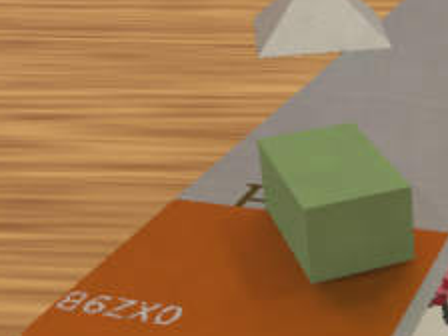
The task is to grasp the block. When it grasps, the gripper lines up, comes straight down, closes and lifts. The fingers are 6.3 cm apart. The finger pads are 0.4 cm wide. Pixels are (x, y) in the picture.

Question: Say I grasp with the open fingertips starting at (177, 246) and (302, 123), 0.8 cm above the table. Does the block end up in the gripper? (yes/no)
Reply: no
